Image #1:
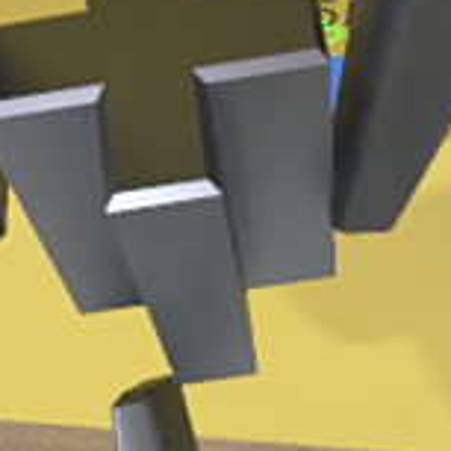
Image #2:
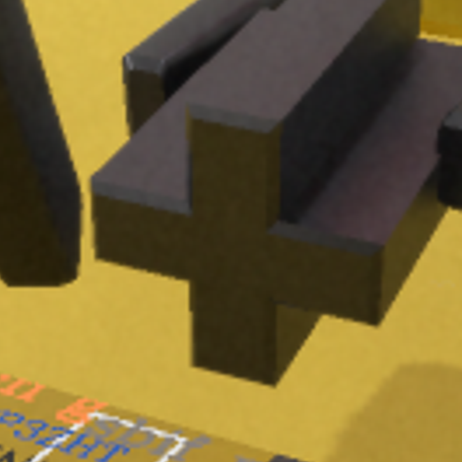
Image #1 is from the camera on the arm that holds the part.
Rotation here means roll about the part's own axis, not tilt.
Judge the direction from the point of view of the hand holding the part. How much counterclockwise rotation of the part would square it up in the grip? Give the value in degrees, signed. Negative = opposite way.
-5

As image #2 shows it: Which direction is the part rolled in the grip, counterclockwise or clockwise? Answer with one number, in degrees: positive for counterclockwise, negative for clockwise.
-5

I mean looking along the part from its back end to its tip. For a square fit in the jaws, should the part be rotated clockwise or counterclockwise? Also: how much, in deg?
5° clockwise
